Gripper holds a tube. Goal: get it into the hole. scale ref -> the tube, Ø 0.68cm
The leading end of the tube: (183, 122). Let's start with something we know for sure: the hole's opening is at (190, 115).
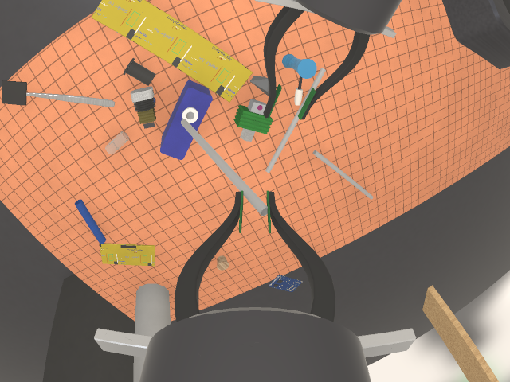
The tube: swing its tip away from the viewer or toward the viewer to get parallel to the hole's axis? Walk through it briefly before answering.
Tip at (183, 122)
50 mm back along its center line: (200, 140)
If it were straight, that would be at (184, 139)
The difference has a component of 3.1 px away from the viewer
At about 0.99 px/mm, that's 3.1 / 0.99 = 3.1 mm
Its back end leans asin(3.1 / 50) = 4° that way, so its tip points toward the viewer
Final answer: away
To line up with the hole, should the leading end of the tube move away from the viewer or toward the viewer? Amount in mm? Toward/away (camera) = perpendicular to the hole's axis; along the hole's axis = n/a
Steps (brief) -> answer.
Tip at (183, 122), hole at (190, 115)
Gap along the axis ≈ 4.6 mm
Pushed straight in, it lands at (183, 120)
Its miss has a component of 4.3 px away from the viewer
Scale that way ≈ 0.87 px/mm
Offset = 4.3 / 0.87 = 4.9 mm
Final answer: 4.9 mm toward
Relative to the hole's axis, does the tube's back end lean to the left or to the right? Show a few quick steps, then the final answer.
Tip at (183, 122)
50 mm back along its center line: (200, 140)
If it were straight, that would be at (184, 139)
The difference has a component of 15.8 px to the right
At about 1.08 px/mm, that's 15.8 / 1.08 = 14.6 mm
Its back end leans asin(14.6 / 50) = 17° that way, so its tip points to the left
Final answer: right
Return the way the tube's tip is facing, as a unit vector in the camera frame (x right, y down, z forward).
[-0.51, -0.55, 0.67]
